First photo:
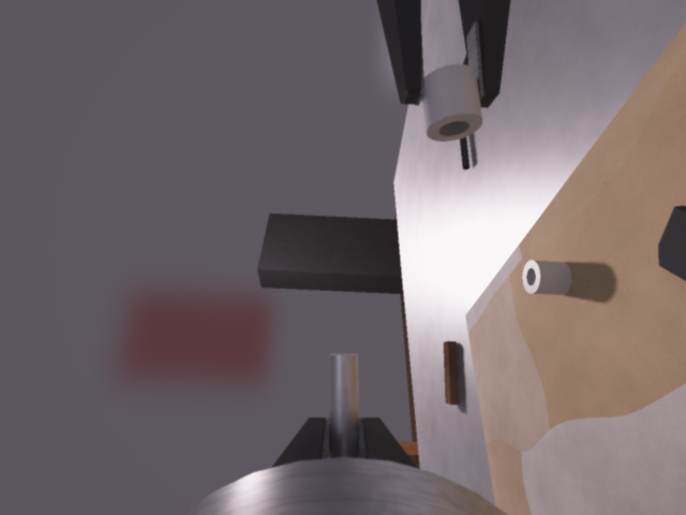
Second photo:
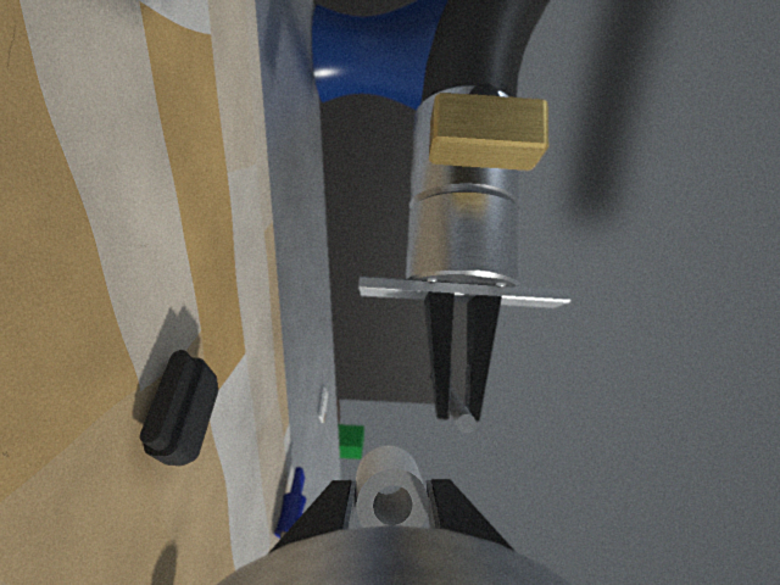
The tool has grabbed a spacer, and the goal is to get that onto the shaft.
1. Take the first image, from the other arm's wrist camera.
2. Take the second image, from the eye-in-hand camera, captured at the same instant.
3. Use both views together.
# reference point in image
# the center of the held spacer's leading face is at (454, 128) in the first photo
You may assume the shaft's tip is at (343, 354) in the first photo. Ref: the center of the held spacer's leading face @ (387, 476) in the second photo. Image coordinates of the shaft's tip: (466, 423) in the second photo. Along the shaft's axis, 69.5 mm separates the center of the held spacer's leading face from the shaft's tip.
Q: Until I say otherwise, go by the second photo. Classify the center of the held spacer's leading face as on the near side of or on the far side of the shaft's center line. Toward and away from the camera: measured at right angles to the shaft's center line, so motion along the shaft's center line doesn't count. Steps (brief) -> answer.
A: The second photo: leading end at (387, 476), shaft at (466, 423)
The first photo: leading end at (454, 128), shaft at (343, 354)
Let g be the gap along the axis, d the offset away from the second photo's camera, and s the offset to the right in the second photo
s ≈ -31.7 mm
In the second photo it looks 0.8 mm out along the axis: 0.34 g + 0.92 d + 0.21 s = 0.8
In the first photo it looks 69.1 mm out along the axis: 1.0 g + 0.06 d - 0.03 s = 69.1
Solving: g = 69.2 mm, d = -17.5 mm
Final answer: near side
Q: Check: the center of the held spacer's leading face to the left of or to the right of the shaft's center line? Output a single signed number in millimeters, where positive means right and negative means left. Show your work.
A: Leading end at (387, 476), shaft at (466, 423)
Gap along the axis ≈ 69.5 mm
Pushed straight on, it lands at (386, 409)
Its miss has a component of 71.2 px left
Scale that way ≈ 2.25 px/mm
Offset = 71.2 / 2.25 = 31.6 mm
Final answer: -31.6
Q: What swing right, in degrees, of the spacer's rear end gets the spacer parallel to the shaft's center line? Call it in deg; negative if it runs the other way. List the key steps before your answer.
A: Leading end at (387, 476)
10 mm back along its center line: (390, 493)
If it were straight, that would be at (387, 493)
The difference has a component of 2.8 px right
At about 3.88 px/mm, that's 2.8 / 3.88 = 0.7 mm
Its rear end leans asin(0.7 / 10) = 4° that way, so its leading end points left
Final answer: -4
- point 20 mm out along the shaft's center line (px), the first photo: (342, 286)
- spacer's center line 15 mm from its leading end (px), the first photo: (447, 86)
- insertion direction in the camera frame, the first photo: [0.01, 0.98, -0.20]
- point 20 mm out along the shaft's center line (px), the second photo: (476, 439)
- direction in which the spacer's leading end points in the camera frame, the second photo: [-0.09, 0.03, 1.00]
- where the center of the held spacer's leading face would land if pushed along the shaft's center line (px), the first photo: (470, 354)
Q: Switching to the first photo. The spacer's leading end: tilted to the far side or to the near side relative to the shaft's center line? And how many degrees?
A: far side, 2°
